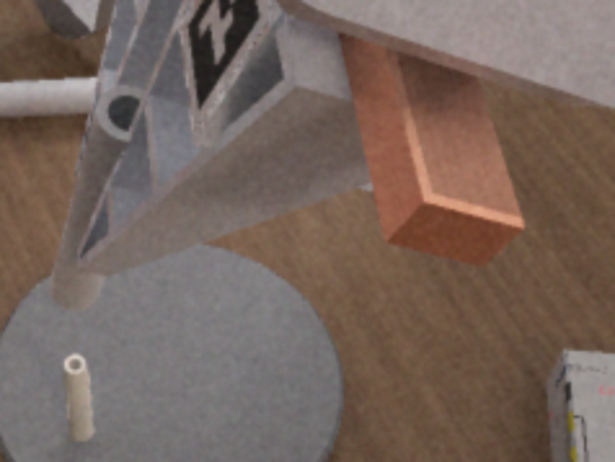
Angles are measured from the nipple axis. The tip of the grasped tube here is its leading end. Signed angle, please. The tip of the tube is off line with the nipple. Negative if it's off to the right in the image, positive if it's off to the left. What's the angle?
10°

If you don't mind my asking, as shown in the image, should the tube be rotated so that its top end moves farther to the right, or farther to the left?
Its top end should move 10° farther to the left.

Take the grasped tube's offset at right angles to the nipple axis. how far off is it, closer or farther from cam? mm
farther, 0.9 mm

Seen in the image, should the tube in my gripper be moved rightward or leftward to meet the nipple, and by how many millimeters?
Leftward, 1.1 mm

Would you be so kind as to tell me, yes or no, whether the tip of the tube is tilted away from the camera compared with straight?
Yes
